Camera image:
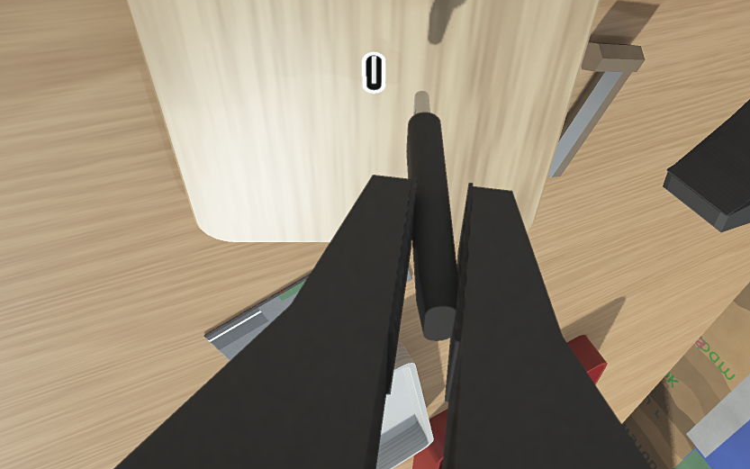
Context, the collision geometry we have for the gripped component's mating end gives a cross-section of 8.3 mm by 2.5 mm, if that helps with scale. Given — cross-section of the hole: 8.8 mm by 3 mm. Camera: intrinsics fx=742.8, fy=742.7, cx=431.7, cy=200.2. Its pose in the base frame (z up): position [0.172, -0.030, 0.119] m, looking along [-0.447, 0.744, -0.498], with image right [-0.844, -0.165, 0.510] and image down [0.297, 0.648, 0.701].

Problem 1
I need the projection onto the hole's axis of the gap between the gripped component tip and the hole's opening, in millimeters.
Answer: 9 mm

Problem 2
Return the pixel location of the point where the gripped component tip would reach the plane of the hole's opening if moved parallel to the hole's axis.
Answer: (418, 74)

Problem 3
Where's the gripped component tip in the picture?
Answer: (420, 107)

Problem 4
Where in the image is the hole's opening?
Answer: (373, 73)

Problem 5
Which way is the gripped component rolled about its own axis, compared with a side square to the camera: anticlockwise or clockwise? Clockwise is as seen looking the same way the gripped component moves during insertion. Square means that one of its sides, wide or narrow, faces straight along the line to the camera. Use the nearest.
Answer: Clockwise

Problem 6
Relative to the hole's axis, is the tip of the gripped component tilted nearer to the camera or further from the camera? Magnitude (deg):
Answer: Further, 3°

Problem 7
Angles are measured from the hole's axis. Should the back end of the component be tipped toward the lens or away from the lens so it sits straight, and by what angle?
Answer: Away from the lens, 3°

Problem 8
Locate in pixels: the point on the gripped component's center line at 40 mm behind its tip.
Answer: (437, 298)

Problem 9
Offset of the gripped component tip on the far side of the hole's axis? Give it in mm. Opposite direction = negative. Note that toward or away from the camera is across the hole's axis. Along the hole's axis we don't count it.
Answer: 1

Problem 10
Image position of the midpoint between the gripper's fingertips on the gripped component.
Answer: (438, 215)

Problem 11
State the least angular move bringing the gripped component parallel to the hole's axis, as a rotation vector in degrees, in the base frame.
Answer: [-3, 1, 2]

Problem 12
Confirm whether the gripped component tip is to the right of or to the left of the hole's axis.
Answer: Right

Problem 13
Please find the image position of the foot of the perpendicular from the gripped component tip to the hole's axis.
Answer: (373, 106)

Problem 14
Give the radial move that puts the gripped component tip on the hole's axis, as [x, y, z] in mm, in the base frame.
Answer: [7.2, 0.7, -3.9]

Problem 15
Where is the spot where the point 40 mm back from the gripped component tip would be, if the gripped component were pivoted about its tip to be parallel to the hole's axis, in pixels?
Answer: (431, 307)

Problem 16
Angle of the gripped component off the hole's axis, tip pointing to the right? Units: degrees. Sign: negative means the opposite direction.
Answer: -1

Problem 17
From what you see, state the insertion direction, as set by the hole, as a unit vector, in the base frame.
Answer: [-0.47, -0.05, -0.88]

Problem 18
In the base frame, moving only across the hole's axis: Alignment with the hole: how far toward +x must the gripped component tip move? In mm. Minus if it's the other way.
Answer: 7

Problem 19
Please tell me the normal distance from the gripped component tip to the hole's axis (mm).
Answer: 8 mm
